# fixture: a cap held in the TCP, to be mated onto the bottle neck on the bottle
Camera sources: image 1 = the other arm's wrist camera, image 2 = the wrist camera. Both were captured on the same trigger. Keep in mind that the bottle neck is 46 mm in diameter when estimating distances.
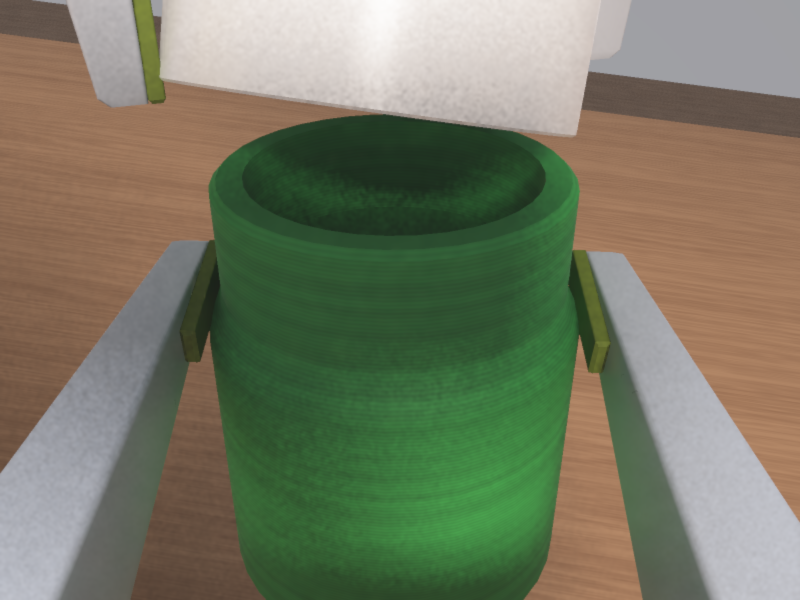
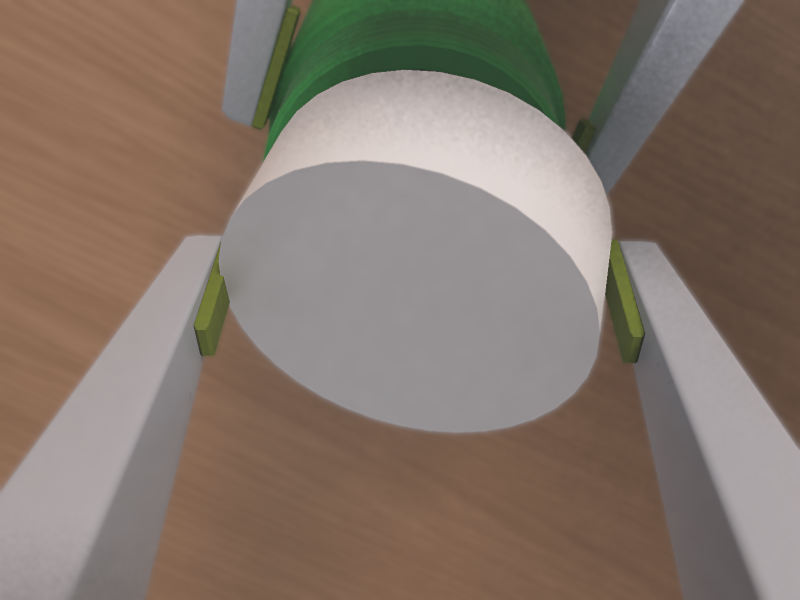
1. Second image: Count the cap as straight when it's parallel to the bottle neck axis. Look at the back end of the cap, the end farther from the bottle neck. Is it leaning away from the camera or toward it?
Away

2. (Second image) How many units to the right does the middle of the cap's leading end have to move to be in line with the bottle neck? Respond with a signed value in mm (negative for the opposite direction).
-2.7

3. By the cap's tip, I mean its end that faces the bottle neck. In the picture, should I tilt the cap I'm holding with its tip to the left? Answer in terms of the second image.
Yes

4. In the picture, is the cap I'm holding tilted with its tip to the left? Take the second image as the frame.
No

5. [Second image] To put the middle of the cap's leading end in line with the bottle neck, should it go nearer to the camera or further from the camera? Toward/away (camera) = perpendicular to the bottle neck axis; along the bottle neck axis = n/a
nearer

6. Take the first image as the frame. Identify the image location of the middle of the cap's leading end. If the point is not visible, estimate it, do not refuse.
(370,108)

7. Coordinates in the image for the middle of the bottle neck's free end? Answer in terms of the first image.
(394,169)

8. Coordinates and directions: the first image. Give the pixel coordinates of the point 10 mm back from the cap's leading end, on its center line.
(381,21)

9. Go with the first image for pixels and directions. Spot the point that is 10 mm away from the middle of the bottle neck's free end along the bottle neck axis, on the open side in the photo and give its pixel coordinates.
(393,90)

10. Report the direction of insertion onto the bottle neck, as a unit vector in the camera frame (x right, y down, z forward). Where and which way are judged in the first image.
[0.00, 0.86, 0.52]

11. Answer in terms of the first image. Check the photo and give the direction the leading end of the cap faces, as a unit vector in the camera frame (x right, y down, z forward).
[-0.13, 0.96, 0.24]

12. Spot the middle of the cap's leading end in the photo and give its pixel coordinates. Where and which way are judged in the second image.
(433,224)

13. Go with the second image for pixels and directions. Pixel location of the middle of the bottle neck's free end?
(414,194)

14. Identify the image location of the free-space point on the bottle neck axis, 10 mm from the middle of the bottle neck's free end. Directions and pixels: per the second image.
(414,226)

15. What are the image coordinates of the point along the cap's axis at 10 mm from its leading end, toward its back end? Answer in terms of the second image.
(417,273)

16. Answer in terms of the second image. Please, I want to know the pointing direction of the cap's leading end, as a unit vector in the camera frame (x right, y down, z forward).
[0.25, -0.72, 0.65]

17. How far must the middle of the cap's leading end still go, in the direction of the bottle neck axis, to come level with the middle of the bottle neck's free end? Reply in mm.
7.9 mm

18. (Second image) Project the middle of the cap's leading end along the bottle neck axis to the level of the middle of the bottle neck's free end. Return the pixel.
(433,198)

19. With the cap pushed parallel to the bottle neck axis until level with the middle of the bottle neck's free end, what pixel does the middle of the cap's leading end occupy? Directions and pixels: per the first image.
(371,170)

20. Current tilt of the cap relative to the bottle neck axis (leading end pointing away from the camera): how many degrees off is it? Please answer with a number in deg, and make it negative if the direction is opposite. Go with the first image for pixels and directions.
-16.8

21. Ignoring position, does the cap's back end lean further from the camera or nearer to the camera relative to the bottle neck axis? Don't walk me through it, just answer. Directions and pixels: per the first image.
further
